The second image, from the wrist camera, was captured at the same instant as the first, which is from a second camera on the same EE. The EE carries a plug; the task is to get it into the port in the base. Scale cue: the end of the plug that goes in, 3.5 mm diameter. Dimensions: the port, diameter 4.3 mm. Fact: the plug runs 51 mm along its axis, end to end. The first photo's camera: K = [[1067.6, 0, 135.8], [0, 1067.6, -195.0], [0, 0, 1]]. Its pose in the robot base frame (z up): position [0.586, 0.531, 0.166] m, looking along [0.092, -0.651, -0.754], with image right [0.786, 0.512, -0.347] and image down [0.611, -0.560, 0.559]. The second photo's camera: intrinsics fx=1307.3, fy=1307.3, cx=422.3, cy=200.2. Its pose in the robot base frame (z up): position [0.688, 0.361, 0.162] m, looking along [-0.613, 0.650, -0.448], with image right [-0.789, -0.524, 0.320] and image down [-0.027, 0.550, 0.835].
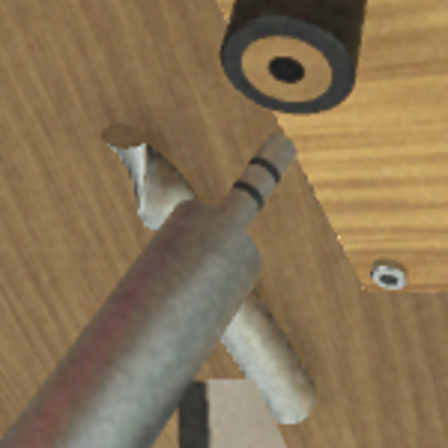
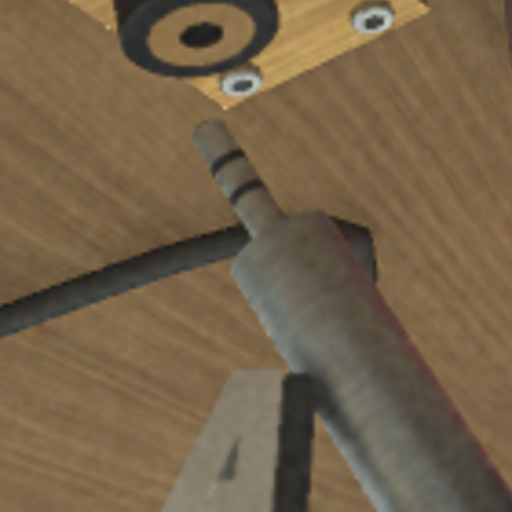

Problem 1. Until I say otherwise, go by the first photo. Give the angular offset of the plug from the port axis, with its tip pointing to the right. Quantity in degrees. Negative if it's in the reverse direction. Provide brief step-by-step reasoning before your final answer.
Tip at (284, 143)
30 mm back along its center line: (120, 380)
If it were straight, that would be at (225, 432)
The difference has a component of 114.9 px to the left
At about 12.13 px/mm, that's 114.9 / 12.13 = 9.5 mm
Its tail end leans asin(9.5 / 30) = 18° that way, so its tip points to the right
=> 18
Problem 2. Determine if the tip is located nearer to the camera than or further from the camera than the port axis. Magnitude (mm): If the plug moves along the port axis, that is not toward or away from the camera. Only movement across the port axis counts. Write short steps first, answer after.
The first photo: tip at (284, 143), port at (286, 69)
The second photo: tip at (205, 127), port at (201, 35)
Let g be the gap along the axis, d the offset away from the first photo's camera, and s the offset to the right in the first photo
s ≈ 1.4 mm
In the first photo it looks 7.4 mm out along the axis: 0.74 g + 0.67 d - 0.01 s = 7.4
In the second photo it looks 8.4 mm out along the axis: 0.83 g - 0.56 d - 0.02 s = 8.4
Solving: g = 10.1 mm, d = -0.1 mm
=> 0.1 mm nearer
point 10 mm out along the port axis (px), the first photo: (271, 139)
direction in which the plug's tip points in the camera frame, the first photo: [0.56, -0.45, 0.69]
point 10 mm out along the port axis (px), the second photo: (220, 123)
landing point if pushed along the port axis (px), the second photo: (187, 38)
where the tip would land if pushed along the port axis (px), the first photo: (298, 71)
